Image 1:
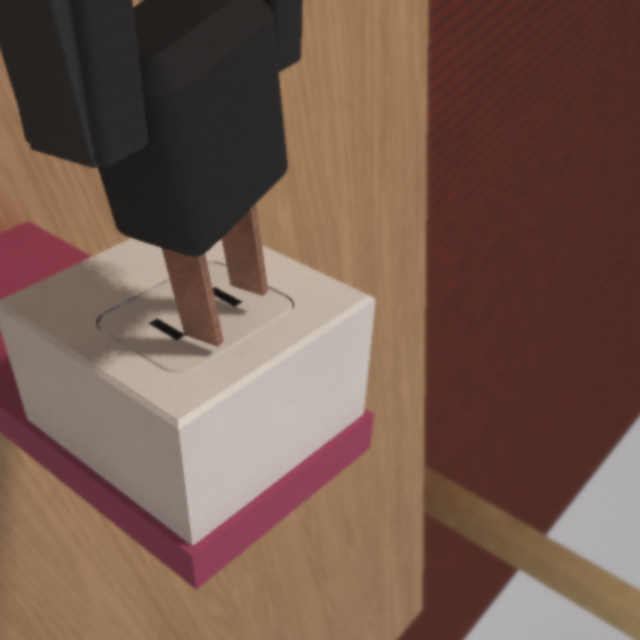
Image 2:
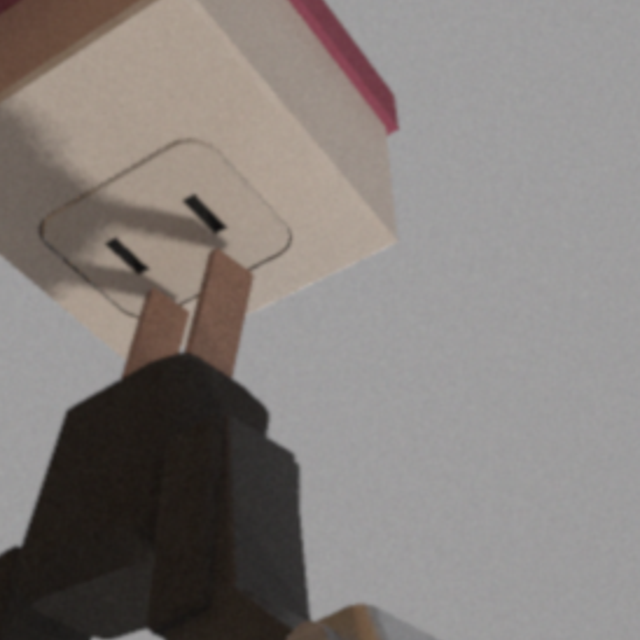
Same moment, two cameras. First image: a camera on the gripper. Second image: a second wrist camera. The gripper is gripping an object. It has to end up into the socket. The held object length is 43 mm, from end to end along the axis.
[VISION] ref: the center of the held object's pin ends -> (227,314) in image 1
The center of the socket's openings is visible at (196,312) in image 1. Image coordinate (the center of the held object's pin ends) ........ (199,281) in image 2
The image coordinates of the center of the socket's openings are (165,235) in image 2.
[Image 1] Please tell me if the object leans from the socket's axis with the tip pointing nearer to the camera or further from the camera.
Further
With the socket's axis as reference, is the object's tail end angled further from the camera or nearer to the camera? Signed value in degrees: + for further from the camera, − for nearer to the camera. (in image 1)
-6
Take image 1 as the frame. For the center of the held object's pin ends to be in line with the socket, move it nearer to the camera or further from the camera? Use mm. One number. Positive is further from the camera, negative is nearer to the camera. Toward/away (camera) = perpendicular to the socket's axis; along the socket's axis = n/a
5
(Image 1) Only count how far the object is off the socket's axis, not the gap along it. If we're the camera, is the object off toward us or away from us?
toward us
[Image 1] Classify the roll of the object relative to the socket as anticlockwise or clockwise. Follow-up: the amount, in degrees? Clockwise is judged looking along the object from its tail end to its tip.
Anticlockwise, 11°
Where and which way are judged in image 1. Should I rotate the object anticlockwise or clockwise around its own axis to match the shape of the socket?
Clockwise
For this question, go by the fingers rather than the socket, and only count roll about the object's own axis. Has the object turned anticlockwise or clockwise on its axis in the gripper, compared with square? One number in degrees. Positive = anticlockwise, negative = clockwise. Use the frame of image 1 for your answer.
0
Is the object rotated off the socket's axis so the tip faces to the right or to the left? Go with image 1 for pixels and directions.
Right
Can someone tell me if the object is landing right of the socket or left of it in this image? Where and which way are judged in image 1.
It's landing right of it.
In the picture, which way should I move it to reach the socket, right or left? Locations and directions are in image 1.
left
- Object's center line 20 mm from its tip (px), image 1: (204,199)
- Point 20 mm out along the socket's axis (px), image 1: (186,192)
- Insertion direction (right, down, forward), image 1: [0.00, 0.70, 0.71]
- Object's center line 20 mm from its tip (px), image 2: (166,411)
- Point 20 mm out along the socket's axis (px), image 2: (148,354)
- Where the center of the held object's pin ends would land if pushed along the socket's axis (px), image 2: (201,267)
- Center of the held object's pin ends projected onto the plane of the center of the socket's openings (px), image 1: (228,328)
